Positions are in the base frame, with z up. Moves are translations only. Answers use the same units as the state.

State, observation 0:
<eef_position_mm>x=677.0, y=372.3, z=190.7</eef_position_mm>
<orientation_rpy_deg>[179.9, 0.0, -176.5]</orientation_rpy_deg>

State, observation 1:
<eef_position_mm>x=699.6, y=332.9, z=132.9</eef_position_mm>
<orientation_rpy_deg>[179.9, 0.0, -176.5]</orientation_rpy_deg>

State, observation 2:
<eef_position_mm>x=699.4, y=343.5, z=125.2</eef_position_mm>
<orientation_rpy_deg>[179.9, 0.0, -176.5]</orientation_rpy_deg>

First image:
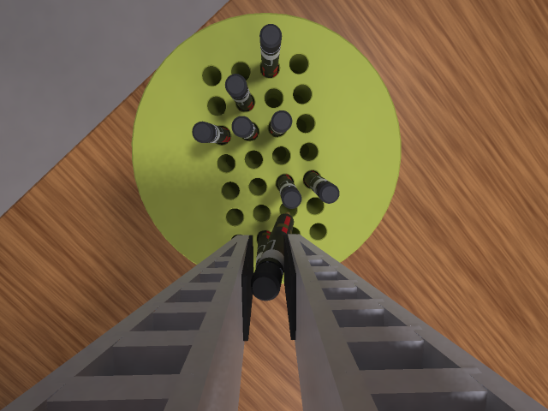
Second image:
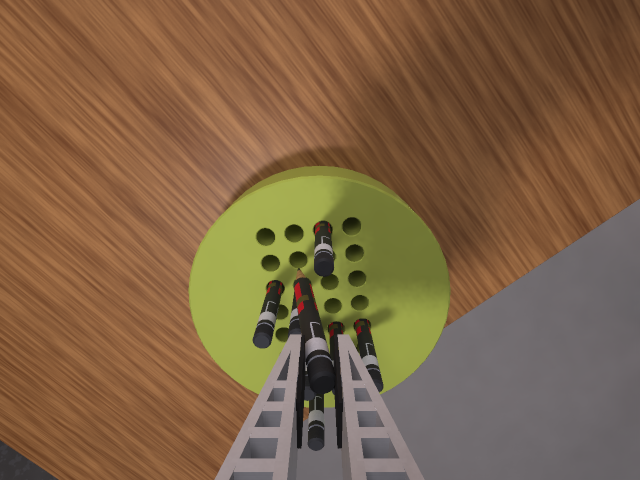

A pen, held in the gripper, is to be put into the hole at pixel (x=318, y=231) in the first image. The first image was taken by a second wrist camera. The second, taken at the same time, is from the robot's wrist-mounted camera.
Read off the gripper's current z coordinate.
125.2 mm

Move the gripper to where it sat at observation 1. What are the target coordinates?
x=699.6, y=332.9, z=132.9
